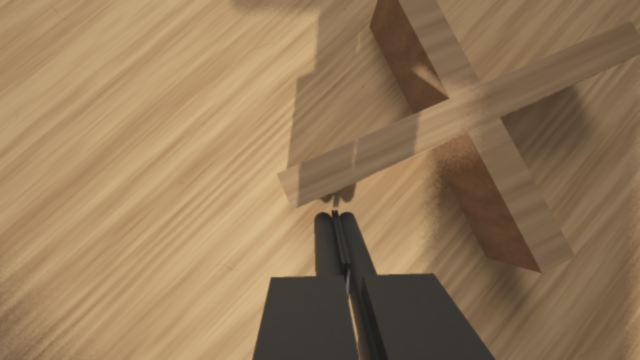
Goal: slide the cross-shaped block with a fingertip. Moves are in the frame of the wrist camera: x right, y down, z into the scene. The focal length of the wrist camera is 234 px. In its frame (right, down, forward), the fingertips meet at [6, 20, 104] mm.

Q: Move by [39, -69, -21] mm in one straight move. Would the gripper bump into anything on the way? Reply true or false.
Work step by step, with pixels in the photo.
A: Path of the gripper's tip: [334, 225] to [447, 41]
Height above the table: 11 mm to 41 mm
After 10 mm, a finger hits the cross-shaped block at [332, 192].
Answer: true
